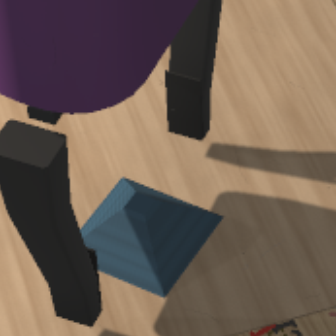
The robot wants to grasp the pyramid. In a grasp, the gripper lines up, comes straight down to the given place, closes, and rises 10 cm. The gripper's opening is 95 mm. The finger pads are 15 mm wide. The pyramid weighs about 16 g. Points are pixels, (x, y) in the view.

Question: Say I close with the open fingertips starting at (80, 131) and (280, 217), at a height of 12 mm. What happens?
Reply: The fingers miss it, and close on air.
